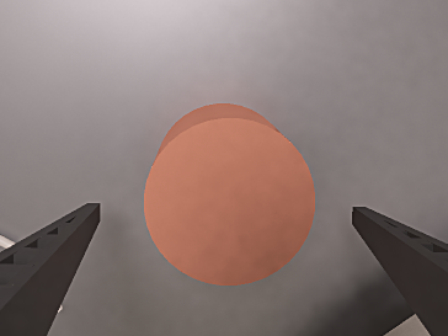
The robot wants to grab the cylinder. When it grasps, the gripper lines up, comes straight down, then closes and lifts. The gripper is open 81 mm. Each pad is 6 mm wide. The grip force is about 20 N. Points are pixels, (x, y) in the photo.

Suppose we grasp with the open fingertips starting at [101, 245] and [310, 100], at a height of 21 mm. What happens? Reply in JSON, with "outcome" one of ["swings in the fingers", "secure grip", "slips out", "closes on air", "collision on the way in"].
{"outcome": "secure grip"}
